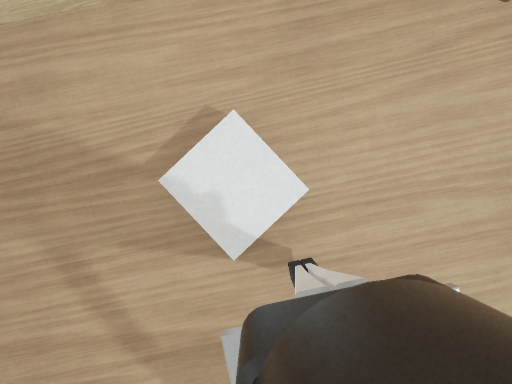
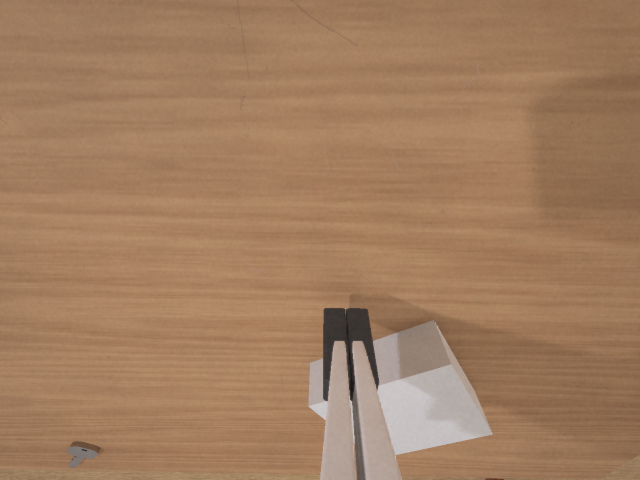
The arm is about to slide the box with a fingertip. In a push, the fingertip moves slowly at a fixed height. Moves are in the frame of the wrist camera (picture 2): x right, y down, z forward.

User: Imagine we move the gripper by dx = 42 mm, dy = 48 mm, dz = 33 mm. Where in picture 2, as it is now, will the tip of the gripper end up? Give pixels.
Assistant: (420, 394)

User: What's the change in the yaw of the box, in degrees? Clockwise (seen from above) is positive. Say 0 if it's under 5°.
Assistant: 27

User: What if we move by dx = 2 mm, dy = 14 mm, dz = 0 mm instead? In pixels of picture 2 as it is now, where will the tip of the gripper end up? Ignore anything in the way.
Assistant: (350, 352)

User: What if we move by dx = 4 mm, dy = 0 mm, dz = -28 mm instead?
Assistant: (364, 341)

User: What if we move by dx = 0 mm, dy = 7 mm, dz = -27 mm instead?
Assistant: (352, 364)

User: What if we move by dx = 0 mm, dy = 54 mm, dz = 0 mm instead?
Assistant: (344, 450)

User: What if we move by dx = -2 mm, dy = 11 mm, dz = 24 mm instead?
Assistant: (337, 326)
